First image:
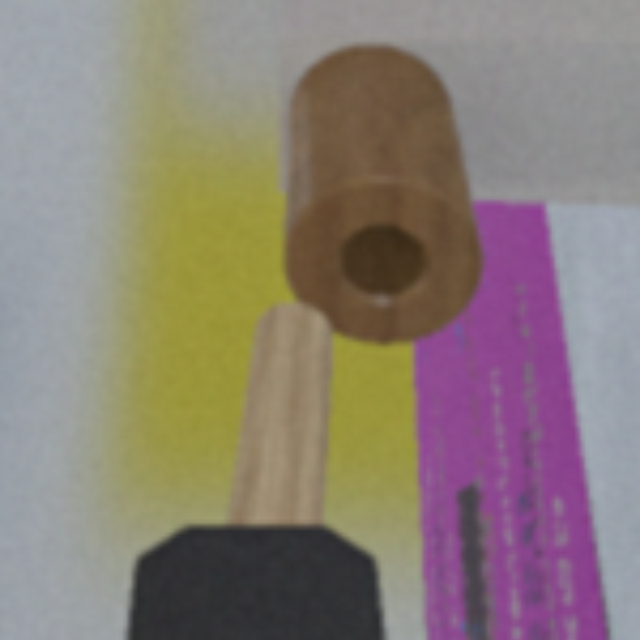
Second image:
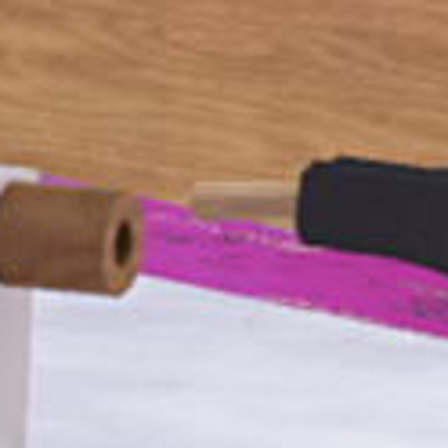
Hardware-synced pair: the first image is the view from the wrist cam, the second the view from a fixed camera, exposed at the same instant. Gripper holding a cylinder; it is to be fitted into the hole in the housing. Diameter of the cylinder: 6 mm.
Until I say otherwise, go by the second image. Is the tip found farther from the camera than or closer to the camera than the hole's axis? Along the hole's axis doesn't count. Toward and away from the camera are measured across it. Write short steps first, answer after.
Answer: The second image: tip at (191, 200), hole at (124, 244)
The first image: tip at (295, 327), hole at (383, 265)
Let g be the gap along the axis, d the offset away from the second image's camera, and s the offset downward in the second image
s ≈ -7.8 mm
In the second image it looks 10.1 mm out along the axis: 0.92 g + 0.4 d = 10.1
In the first image it looks 4.0 mm out along the axis: 0.67 g - 0.73 d + 0.16 s = 4.0
Solving: g = 10.1 mm, d = 2.1 mm
Answer: farther
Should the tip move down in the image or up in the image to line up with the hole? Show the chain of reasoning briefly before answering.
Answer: Tip at (191, 200), hole at (124, 244)
Gap along the axis ≈ 10.1 mm
Pushed straight in, it lands at (134, 196)
Its miss has a component of 48.8 px up in the image
Scale that way ≈ 6.25 px/mm
Offset = 48.8 / 6.25 = 7.8 mm
Answer: down
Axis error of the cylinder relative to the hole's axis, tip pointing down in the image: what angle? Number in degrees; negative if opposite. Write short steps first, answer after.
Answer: Tip at (191, 200)
10 mm back along its center line: (248, 201)
If it were straight, that would be at (248, 205)
The difference has a component of 4.0 px up in the image
At about 6.37 px/mm, that's 4.0 / 6.37 = 0.6 mm
Its rear end leans asin(0.6 / 10) = 3° that way, so its tip points down in the image
Answer: 3
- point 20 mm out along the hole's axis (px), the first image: (401, 488)
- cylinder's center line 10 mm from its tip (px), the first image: (283, 444)
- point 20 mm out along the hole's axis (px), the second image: (237, 254)
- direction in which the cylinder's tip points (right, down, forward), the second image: [-0.89, -0.11, 0.44]
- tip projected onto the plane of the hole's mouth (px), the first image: (297, 232)
